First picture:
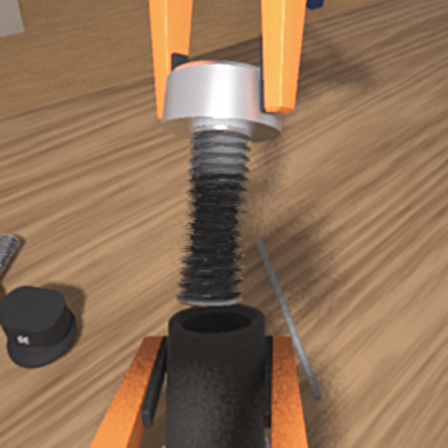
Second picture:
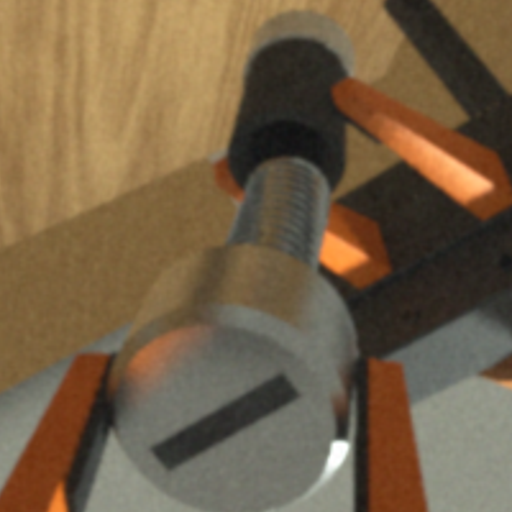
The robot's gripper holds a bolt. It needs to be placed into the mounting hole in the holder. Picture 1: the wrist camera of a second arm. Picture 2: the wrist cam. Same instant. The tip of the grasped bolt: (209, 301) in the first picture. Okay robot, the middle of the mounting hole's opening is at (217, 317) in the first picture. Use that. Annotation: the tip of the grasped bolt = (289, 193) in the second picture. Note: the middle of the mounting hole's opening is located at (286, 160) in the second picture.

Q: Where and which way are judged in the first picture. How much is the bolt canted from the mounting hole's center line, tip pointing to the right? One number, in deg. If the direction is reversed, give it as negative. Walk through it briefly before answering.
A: Tip at (209, 301)
50 mm back along its center line: (221, 133)
If it were straight, that would be at (212, 129)
The difference has a component of 9.4 px to the right
At about 3.24 px/mm, that's 9.4 / 3.24 = 2.9 mm
Its rear end leans asin(2.9 / 50) = 3° that way, so its tip points to the left
Answer: -3
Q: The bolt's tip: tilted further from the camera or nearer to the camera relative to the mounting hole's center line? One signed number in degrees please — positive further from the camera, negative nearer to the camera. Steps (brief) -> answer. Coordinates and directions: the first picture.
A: If it were straight, the bolt would be seen about 73° from end-on
It's seen about 82° from end-on
Its rear end leans 82 - 73 = 9° further from the camera, so its tip points nearer to the camera
Answer: -9
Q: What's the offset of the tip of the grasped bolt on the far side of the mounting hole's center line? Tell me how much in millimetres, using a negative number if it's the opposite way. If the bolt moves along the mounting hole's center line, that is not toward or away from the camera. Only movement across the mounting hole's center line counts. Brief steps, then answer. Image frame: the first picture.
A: The first picture: tip at (209, 301), mounting hole at (217, 317)
The second picture: tip at (289, 193), mounting hole at (286, 160)
Let g be the gap along the axis, d the offset away from the first picture's camera, and s the offset to the right in the first picture
s ≈ -2.5 mm
In the first picture it looks 4.3 mm out along the axis: 0.95 g + 0.32 d = 4.3
In the second picture it looks 1.9 mm across the axis (right is positive): -0.8 d + 0.6 s = 1.9
Solving: g = 6.0 mm, d = -4.2 mm
Answer: -4.2
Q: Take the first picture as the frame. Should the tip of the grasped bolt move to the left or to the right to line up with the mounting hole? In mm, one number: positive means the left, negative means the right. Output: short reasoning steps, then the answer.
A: Tip at (209, 301), mounting hole at (217, 317)
Gap along the axis ≈ 6.0 mm
Pushed straight in, it lands at (208, 323)
Its miss has a component of 8.7 px to the left
Scale that way ≈ 3.45 px/mm
Offset = 8.7 / 3.45 = 2.5 mm
Answer: -2.5
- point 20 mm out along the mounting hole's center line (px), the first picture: (218, 248)
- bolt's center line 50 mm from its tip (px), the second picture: (247, 341)
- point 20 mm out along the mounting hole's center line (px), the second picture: (278, 216)
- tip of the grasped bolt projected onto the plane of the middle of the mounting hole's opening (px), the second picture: (291, 177)
